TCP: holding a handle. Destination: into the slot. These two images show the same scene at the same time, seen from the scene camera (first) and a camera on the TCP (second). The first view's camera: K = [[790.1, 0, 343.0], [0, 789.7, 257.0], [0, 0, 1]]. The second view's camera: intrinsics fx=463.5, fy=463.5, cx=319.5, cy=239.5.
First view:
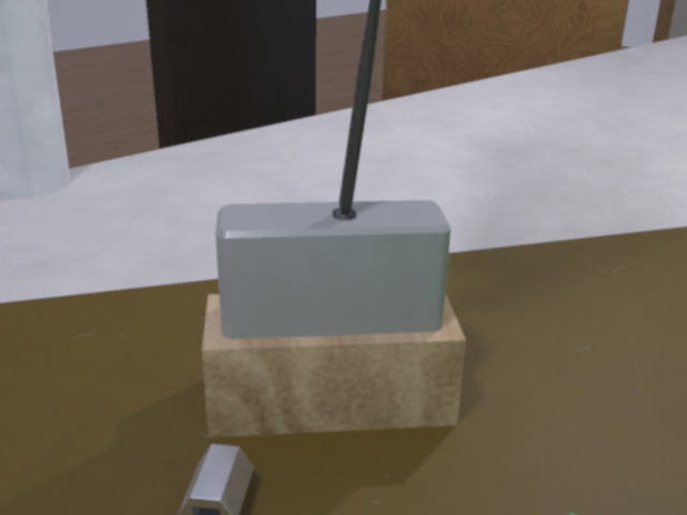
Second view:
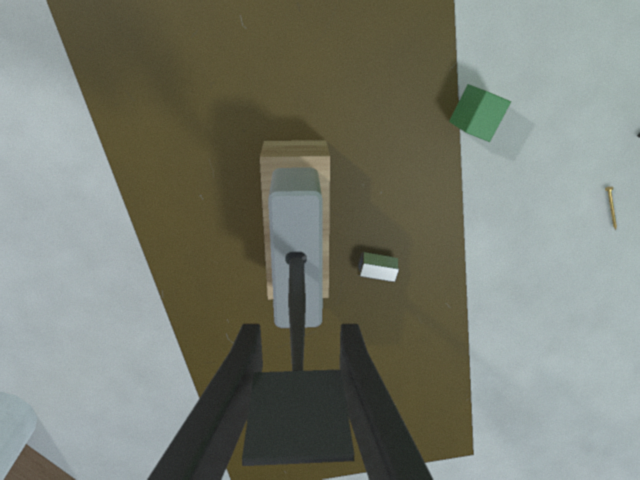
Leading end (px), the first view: (344,212)
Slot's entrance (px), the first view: (344,213)
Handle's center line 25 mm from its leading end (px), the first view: (353,151)
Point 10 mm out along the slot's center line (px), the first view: (344,190)
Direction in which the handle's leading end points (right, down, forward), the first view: [-0.13, 0.89, 0.44]
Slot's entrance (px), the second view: (296,258)
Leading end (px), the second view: (296,259)
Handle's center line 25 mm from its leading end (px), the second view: (296,276)
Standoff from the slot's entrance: 1 mm
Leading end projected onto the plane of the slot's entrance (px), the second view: (296,258)
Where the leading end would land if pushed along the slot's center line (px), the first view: (344,214)

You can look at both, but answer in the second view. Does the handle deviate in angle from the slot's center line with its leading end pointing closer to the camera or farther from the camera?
Farther

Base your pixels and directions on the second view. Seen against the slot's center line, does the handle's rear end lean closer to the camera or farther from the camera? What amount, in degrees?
7 deg closer

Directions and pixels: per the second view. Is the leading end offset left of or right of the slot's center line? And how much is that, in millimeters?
0 mm
